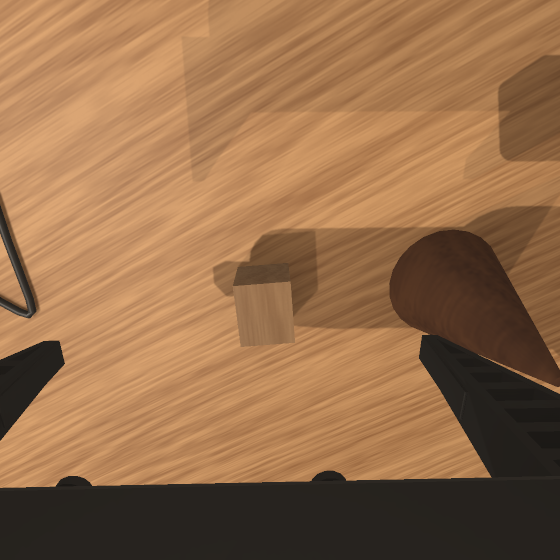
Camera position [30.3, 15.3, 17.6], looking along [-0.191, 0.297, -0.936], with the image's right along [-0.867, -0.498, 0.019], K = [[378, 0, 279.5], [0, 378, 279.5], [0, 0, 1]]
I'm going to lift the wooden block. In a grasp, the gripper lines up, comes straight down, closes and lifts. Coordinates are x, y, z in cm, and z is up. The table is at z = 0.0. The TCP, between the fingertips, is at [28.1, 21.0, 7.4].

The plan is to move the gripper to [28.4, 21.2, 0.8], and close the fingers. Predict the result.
It's held firmly, and lifts cleanly.

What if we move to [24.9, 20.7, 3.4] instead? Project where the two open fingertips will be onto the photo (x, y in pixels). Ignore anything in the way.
[190, 329] and [451, 325]

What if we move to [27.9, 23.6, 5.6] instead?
[72, 381] and [366, 376]
